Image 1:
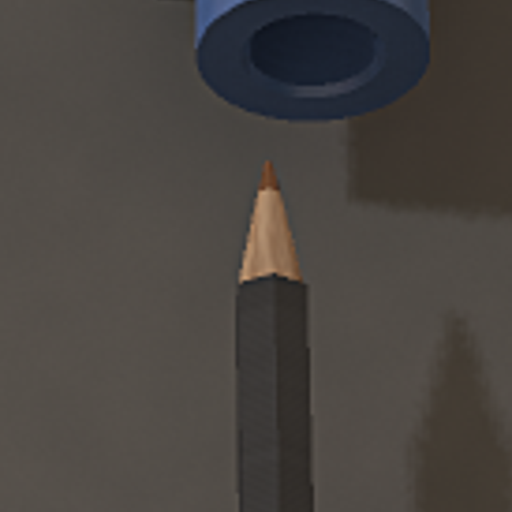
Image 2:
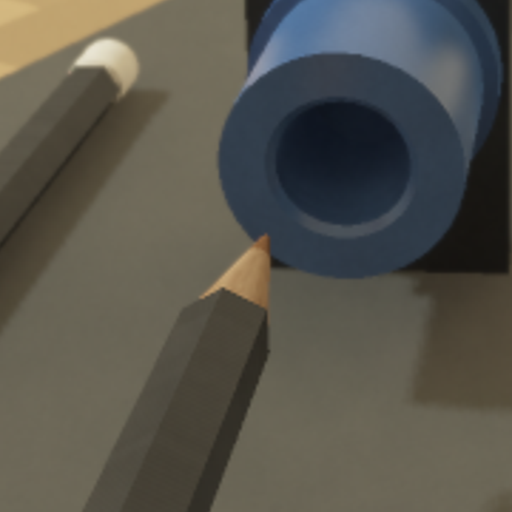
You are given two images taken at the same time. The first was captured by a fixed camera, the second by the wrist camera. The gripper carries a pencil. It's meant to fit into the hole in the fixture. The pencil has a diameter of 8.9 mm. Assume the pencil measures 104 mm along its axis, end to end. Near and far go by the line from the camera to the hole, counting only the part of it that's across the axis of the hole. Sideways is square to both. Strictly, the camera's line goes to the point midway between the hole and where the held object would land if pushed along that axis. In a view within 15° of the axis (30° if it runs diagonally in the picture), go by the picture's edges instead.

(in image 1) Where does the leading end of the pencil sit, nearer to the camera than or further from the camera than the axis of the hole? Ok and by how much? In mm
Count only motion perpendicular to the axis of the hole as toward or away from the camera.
0.5 mm further
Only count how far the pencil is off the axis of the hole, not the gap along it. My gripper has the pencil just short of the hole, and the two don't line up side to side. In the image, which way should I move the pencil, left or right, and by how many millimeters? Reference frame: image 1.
Right, 5.4 mm
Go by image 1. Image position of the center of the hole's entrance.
(313, 56)
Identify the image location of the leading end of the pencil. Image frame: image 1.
(268, 163)
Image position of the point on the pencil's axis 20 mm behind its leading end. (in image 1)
(271, 313)
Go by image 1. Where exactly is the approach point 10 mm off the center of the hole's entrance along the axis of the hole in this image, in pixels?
(315, 127)
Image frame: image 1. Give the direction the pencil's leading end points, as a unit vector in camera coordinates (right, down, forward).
[0.04, -0.82, 0.58]
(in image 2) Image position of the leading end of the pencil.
(265, 239)
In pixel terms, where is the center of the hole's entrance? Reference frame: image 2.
(341, 168)
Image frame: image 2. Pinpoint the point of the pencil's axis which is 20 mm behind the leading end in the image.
(219, 345)
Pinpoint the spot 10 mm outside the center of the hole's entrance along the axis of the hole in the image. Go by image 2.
(325, 210)
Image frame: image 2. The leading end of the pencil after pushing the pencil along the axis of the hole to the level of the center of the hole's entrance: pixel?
(293, 175)
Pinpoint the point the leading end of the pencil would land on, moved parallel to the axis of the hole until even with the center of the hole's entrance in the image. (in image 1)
(266, 59)
